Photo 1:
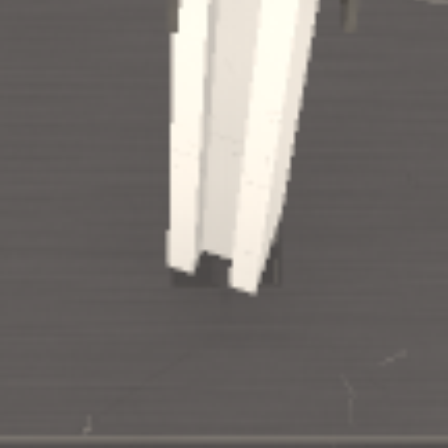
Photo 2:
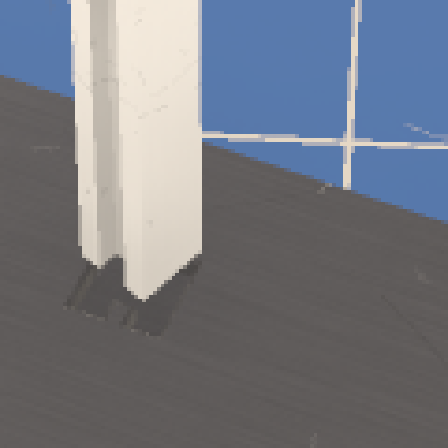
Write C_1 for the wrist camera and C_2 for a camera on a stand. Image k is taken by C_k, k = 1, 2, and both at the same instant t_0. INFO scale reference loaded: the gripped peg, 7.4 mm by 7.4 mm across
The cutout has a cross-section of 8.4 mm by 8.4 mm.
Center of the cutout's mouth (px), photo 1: (226, 234)
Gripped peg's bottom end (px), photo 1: (225, 238)
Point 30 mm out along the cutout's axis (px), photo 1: (240, 92)
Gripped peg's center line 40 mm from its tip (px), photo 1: (245, 32)
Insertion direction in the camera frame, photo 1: [0.00, 0.50, 0.87]
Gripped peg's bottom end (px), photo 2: (141, 252)
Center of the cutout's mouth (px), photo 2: (133, 283)
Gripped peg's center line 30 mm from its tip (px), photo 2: (135, 26)
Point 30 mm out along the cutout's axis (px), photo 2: (126, 60)
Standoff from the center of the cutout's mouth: 2.8 mm
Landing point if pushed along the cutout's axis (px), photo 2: (142, 272)
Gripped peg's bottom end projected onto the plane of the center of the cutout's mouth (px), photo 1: (224, 249)
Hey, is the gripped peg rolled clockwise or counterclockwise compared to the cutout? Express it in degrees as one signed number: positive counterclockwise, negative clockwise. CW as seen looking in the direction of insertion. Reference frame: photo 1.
-19
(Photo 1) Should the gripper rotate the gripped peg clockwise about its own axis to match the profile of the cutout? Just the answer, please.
No
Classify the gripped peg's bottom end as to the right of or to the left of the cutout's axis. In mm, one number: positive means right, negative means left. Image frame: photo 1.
0.0
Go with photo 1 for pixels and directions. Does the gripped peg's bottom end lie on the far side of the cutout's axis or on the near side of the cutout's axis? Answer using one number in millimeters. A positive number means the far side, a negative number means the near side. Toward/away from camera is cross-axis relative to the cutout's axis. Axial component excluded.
-1.4
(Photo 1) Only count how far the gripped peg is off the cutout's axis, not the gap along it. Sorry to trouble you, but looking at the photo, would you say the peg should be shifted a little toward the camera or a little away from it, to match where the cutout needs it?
away
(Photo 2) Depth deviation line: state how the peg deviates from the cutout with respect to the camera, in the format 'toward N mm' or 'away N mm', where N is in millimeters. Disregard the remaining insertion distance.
away 1.2 mm
